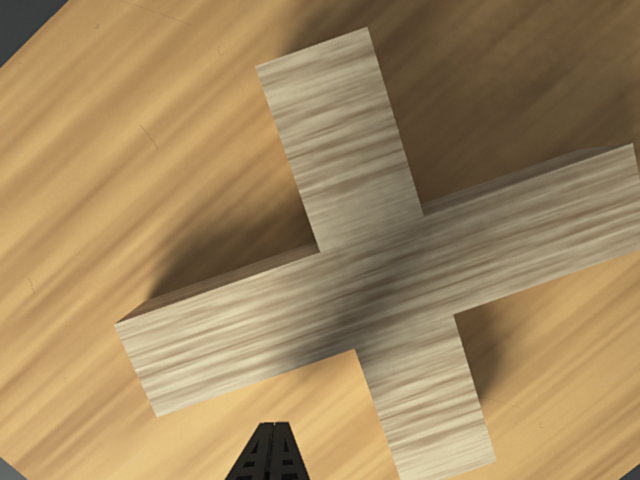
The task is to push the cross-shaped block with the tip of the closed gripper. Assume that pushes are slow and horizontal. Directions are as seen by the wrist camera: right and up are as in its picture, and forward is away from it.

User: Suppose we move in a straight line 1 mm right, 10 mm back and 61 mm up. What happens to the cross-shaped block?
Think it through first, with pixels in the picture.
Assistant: The push goes from [274, 435] to [275, 236].
In the picture, it goes mostly up.
The center of mass is at [380, 275]. Projected to the push's height, it's at [384, 279].
The push's line passes left of the center of mass.
Pushing up, left of the center of mass, turns it clockwise.
Answer: It slides, and turns clockwise by about 30° (seen from above).

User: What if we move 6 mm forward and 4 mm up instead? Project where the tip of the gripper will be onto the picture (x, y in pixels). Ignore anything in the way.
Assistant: [277, 413]

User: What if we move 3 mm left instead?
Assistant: [265, 435]

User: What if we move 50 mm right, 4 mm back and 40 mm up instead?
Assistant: [443, 306]

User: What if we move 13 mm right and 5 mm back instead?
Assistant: [318, 445]
